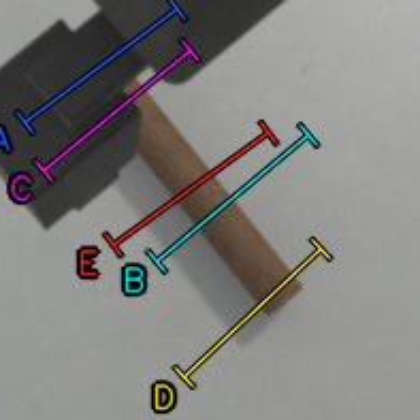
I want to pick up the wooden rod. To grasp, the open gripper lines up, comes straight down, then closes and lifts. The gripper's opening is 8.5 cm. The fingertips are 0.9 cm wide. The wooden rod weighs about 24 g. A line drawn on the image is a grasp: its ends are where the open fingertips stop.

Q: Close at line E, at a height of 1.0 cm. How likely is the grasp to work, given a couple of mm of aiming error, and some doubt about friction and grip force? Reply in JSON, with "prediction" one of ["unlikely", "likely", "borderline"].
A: {"prediction": "likely"}
